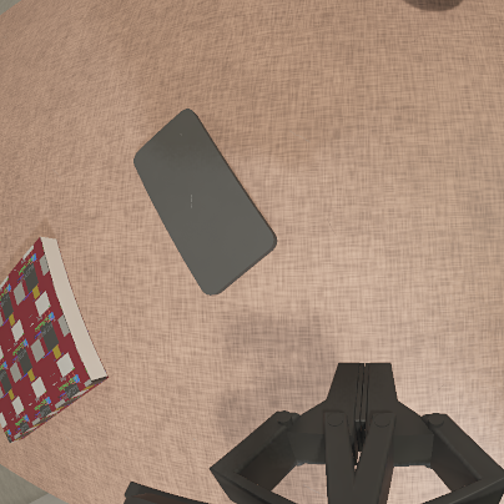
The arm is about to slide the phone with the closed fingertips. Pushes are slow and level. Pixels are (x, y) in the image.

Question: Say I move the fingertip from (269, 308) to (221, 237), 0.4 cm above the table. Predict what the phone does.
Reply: It slides along with almost no turn.
